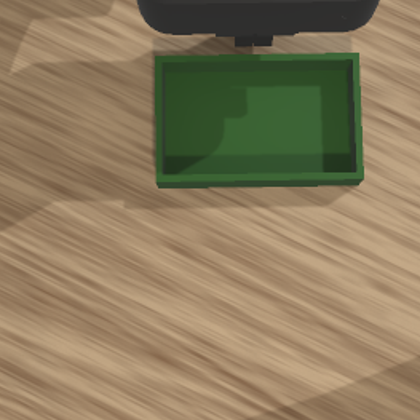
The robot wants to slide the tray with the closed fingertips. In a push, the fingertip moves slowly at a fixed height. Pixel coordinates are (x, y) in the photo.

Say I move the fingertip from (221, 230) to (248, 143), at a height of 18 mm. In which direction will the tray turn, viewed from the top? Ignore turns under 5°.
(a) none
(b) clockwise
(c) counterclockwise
a

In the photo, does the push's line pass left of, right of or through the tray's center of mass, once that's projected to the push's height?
Through it

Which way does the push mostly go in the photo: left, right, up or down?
up
